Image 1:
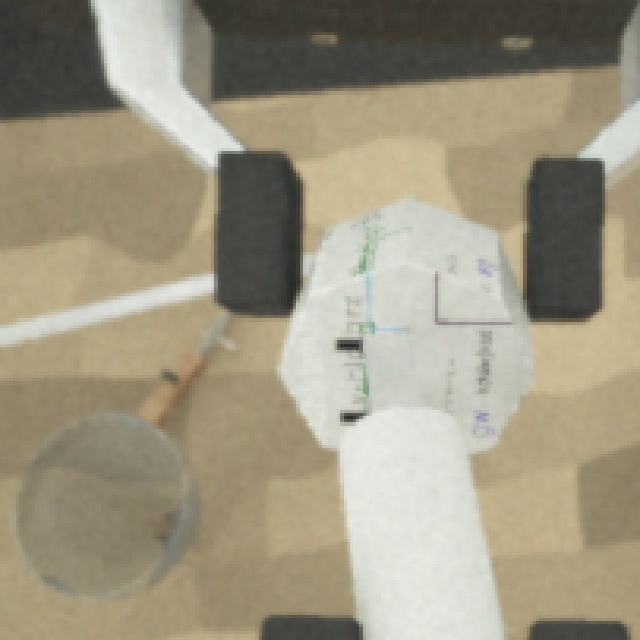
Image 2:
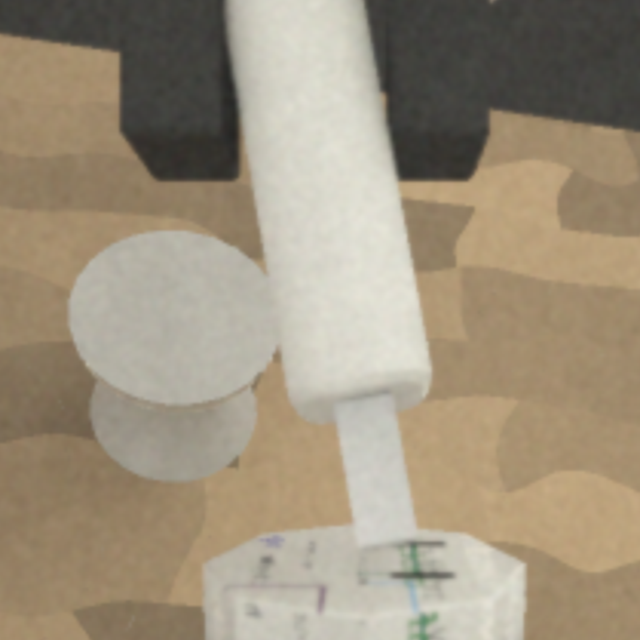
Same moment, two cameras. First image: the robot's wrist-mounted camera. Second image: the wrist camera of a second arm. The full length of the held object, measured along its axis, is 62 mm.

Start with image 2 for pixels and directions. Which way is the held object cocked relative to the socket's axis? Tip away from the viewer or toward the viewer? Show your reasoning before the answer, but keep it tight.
If it were straight, the held object would be seen about 75° from end-on
It's seen about 90° from end-on
Its rear end leans 90 - 75 = 15° away from the viewer, so its tip points toward the viewer
Answer: toward
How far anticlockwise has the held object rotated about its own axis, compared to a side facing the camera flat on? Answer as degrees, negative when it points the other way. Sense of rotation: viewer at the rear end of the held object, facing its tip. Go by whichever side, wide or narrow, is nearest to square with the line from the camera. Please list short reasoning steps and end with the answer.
Across its tip, its midline runs from [360, 551] to [416, 541]
Square to the camera, that would run from [360, 551] to [416, 541]
So it's rolled about 0°
Answer: 0
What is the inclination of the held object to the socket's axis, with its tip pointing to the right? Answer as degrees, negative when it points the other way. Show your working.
Tip at [388, 546]
50 mm back along its center line: [313, 118]
If it were straight, that would be at [390, 69]
The difference has a component of 84.5 px to the left
At about 9.15 px/mm, that's 84.5 / 9.15 = 9.2 mm
Its rear end leans asin(9.2 / 50) = 11° that way, so its tip points to the right
Answer: +11
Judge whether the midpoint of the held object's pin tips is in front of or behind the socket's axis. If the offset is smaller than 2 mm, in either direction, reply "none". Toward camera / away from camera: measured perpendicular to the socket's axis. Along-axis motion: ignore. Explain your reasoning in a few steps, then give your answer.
Image 2: tip at [388, 546], socket at [419, 558]
Image 1: tip at [385, 368], socket at [362, 382]
Let g be the gap along the axis, d the offset away from image 2's camera, and s the offset to the right in image 2
s ≈ -3.5 mm
In image 2 it looks 1.3 mm out along the axis: 0.96 g + 0.28 d = 1.3
In image 1 it looks -2.5 mm out along the axis: 0.57 g + 0.81 d + 0.09 s = -2.5
Solving: g = 2.7 mm, d = -4.6 mm
Answer: in front
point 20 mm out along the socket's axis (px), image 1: [349, 470]
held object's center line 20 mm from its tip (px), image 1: [404, 486]
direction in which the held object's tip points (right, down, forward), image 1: [-0.16, -0.80, 0.58]
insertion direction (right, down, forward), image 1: [0.01, -0.61, 0.79]
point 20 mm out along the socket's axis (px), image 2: [421, 386]
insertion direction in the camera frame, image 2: [0.00, 0.98, 0.18]
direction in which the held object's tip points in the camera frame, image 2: [0.17, 0.98, -0.10]
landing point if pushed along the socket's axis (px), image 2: [388, 569]
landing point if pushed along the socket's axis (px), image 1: [387, 357]
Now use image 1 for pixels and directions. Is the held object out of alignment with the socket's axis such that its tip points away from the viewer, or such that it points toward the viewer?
toward
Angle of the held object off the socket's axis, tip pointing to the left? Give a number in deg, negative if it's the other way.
+12
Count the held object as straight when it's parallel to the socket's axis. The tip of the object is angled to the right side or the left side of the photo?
It is angled to the left side.
